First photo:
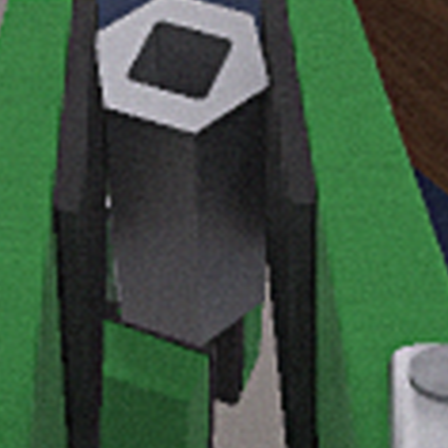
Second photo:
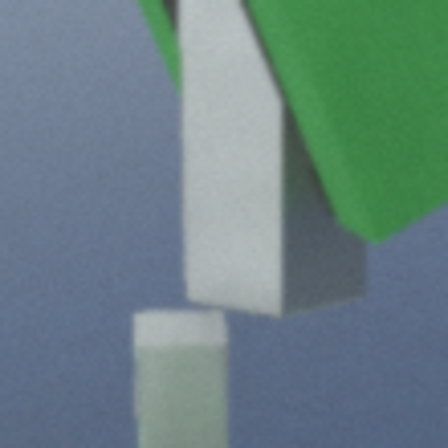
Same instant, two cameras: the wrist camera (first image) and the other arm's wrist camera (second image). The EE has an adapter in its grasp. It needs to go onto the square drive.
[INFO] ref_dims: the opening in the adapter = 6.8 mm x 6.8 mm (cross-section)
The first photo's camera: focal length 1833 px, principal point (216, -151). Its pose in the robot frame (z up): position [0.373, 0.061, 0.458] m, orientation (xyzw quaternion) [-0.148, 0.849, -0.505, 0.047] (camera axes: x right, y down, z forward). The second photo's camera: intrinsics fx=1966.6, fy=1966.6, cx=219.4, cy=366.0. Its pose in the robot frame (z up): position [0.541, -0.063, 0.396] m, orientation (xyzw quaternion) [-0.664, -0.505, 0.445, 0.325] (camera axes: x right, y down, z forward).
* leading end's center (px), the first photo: (187, 276)
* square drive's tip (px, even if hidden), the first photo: (136, 192)
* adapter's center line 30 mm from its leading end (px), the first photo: (180, 60)
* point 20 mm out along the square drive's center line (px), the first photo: (128, 54)
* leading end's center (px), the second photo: (273, 283)
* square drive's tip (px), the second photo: (180, 327)
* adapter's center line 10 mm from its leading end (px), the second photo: (273, 152)
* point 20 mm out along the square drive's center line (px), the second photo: (173, 46)
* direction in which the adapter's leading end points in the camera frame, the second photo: [0.01, 0.92, 0.39]
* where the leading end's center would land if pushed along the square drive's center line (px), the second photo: (273, 285)
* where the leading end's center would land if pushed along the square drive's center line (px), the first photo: (187, 278)
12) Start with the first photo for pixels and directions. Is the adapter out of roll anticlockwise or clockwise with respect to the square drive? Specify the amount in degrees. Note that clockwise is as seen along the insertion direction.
0°
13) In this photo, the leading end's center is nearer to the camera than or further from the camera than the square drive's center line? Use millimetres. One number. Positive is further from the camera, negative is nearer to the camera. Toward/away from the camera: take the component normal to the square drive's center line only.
-9.8
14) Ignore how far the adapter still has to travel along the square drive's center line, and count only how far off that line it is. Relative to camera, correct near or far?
Far
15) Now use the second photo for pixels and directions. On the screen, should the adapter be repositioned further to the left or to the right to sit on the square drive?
It should be repositioned further to the left.
